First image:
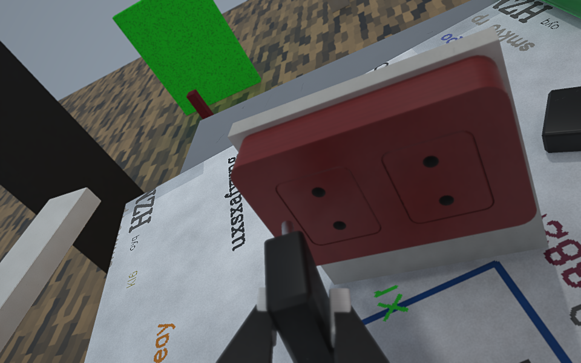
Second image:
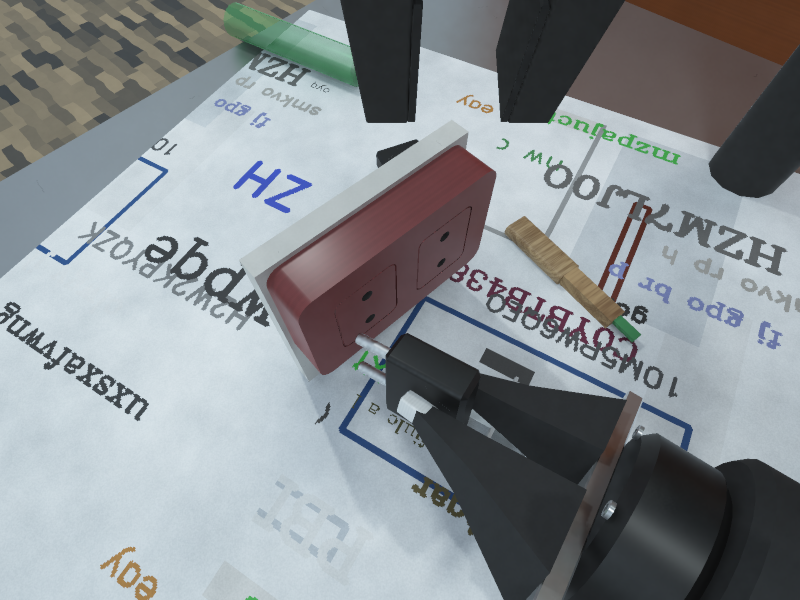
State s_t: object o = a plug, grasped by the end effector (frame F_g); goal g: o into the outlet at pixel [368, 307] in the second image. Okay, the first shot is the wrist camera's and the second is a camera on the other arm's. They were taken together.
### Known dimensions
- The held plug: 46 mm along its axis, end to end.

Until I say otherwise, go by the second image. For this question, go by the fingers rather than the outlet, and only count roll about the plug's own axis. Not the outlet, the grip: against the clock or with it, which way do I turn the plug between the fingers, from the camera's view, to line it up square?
with
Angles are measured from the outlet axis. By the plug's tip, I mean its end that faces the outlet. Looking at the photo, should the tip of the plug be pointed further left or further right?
It should be pointed further right.
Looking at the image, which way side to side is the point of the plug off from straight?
Left
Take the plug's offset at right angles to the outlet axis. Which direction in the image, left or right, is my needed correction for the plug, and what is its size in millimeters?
Right, 14.5 mm
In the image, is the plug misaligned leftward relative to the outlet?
Yes
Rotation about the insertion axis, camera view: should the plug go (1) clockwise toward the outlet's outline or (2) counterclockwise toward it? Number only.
2
